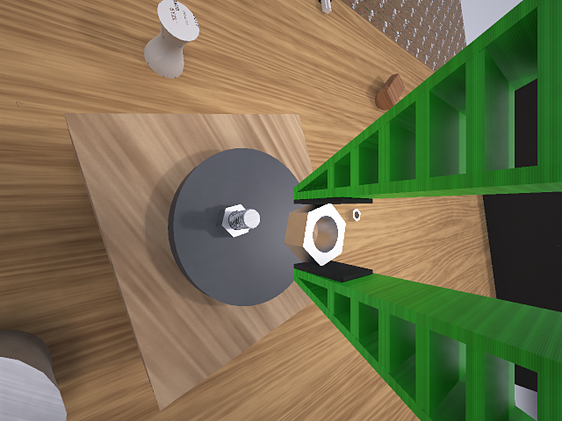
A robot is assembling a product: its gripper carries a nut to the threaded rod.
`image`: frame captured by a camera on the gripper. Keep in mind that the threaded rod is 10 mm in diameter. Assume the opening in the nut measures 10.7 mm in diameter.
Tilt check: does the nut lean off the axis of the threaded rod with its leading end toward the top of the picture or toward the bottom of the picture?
up

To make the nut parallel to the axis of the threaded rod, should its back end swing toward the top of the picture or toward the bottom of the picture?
up

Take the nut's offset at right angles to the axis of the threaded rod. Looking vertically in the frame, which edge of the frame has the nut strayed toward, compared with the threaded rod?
The bottom edge

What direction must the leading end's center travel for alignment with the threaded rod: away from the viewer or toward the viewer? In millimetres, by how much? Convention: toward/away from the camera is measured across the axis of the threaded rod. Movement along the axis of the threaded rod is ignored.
8.4 mm away

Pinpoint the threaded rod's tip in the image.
(252, 218)

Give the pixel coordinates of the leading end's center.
(305, 231)

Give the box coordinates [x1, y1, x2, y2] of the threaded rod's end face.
[243, 208, 260, 228]

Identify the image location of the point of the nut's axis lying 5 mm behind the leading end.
(317, 233)

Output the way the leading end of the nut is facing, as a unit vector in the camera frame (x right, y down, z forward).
[-0.60, 0.00, 0.80]

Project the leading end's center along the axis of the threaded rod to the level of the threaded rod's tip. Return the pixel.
(237, 233)

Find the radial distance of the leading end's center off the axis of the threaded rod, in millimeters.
10.8
